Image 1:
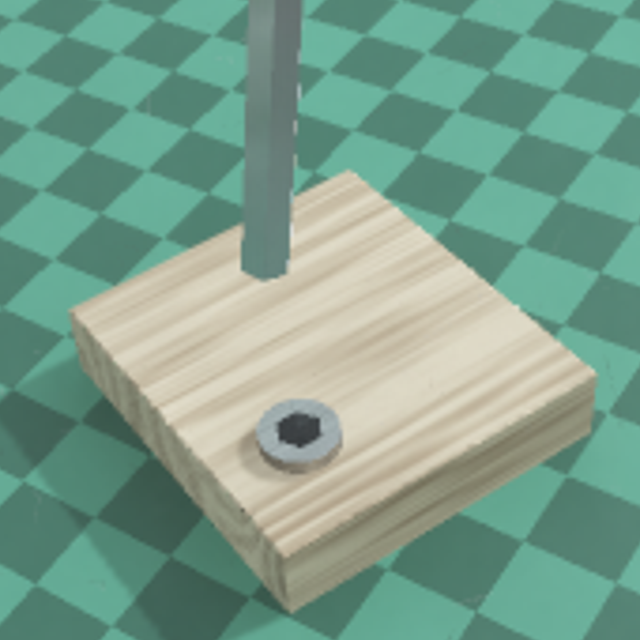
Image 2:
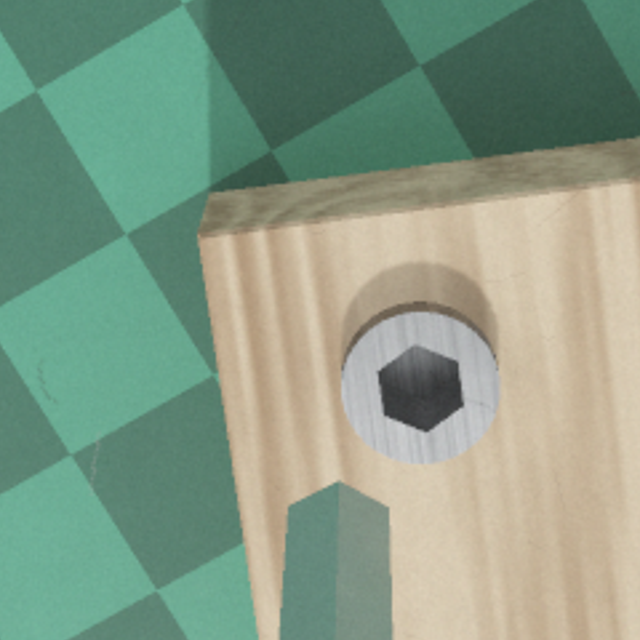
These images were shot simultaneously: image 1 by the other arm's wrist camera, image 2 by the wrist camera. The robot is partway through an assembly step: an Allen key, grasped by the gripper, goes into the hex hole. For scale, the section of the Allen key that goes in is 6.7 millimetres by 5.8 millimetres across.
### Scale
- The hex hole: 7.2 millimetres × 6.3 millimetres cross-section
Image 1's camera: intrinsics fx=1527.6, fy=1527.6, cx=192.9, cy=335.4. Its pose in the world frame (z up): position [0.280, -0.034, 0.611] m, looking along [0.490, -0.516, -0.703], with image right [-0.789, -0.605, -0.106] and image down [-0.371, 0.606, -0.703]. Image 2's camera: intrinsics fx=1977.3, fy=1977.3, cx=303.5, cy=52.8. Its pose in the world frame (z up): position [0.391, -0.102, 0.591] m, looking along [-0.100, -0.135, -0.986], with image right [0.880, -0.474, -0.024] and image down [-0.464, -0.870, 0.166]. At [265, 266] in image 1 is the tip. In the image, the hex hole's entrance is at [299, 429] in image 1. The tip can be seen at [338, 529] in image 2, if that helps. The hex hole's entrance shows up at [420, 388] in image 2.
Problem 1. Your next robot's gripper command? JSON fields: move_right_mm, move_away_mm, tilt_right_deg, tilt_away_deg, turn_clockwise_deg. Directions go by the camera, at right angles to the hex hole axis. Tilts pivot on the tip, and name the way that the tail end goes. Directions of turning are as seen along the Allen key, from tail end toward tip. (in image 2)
{"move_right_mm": 5.8, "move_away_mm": 5.5, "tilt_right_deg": 1, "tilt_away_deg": -7, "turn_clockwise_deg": -8}
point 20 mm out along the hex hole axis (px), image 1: [290, 332]
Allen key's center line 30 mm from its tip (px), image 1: [273, 57]
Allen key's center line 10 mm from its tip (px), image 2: [336, 626]
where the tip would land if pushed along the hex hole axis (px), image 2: [342, 322]
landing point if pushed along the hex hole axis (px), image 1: [285, 471]
